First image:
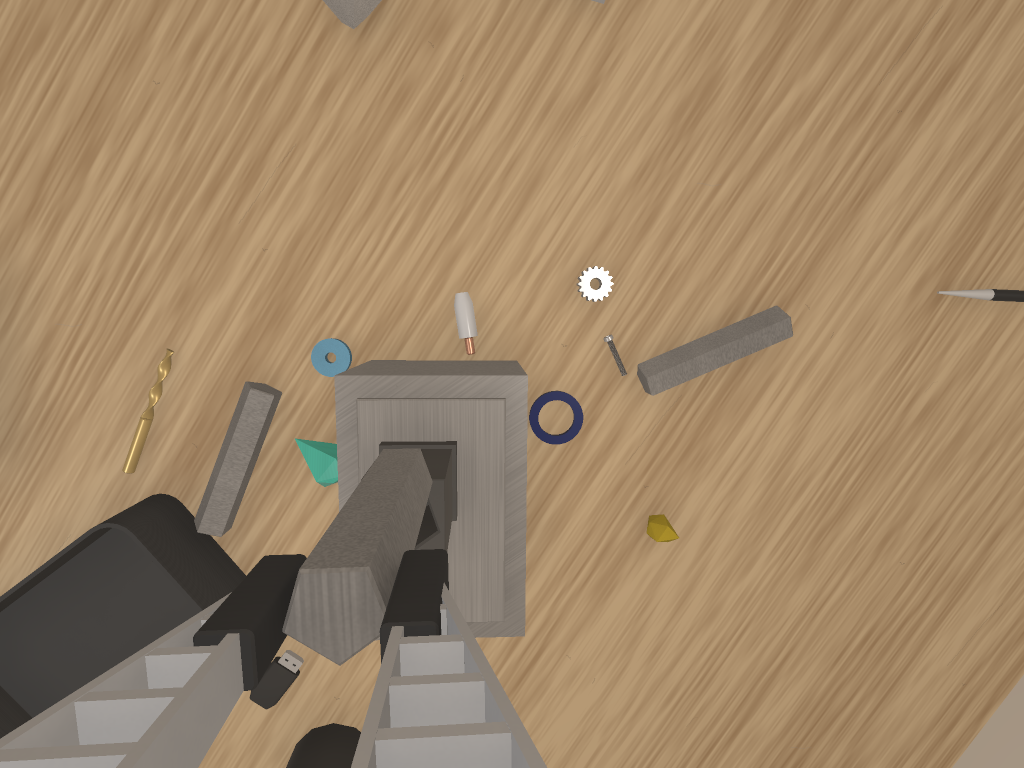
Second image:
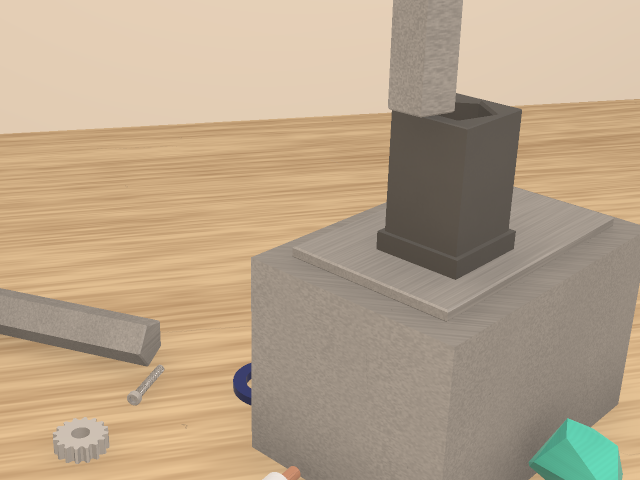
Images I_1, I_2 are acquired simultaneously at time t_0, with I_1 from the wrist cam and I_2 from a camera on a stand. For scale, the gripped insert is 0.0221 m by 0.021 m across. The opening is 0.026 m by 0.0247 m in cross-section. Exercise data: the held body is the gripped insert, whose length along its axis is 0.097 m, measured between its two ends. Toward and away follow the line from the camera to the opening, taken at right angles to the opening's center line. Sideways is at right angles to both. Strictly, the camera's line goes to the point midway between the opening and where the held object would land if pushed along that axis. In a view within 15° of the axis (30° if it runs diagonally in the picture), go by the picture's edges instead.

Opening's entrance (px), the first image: (403, 521)
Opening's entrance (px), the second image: (457, 108)
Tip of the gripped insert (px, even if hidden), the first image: (402, 472)
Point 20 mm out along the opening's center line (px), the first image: (395, 543)
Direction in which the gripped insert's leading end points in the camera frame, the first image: [-0.06, -0.13, 0.99]

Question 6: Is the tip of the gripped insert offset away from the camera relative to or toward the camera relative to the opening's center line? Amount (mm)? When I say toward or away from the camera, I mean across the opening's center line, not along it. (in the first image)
19.3 mm toward

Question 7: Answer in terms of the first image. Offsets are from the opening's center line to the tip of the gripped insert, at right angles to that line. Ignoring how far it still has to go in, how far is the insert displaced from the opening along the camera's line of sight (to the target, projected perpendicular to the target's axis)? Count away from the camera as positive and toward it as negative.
-19.3 mm

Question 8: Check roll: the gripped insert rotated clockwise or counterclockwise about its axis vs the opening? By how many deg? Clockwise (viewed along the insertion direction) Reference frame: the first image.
1 degree counterclockwise
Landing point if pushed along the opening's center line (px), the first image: (404, 469)
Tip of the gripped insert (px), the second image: (421, 108)
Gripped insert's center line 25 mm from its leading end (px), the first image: (392, 494)
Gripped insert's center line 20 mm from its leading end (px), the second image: (424, 49)
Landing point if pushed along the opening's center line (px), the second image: (420, 119)
